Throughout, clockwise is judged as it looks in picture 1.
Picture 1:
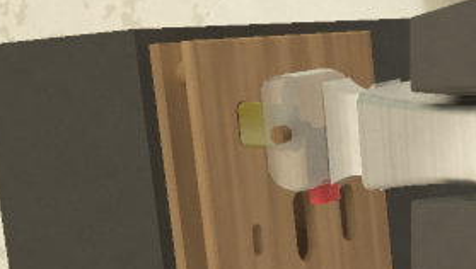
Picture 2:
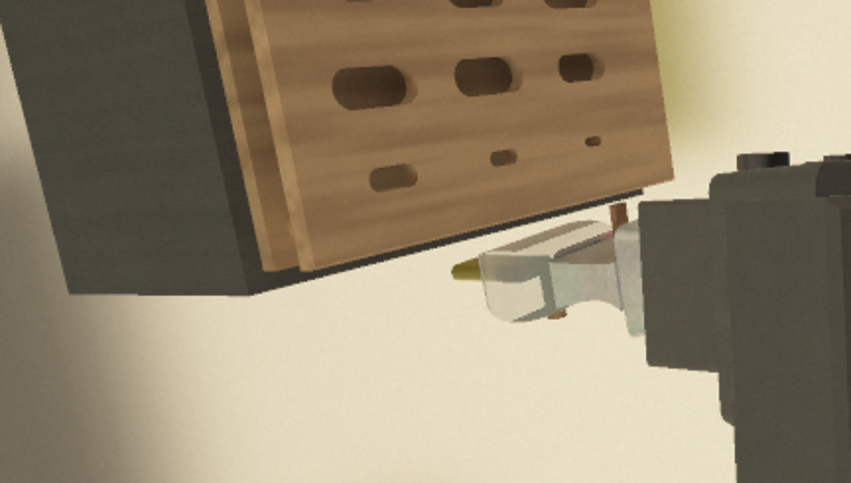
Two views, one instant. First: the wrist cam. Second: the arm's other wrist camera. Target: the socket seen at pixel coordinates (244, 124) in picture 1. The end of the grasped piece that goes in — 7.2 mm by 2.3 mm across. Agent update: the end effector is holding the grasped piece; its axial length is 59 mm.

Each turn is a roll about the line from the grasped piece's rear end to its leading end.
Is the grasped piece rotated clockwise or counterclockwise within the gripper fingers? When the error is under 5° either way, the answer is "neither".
Counterclockwise

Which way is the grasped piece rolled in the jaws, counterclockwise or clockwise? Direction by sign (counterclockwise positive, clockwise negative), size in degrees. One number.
10
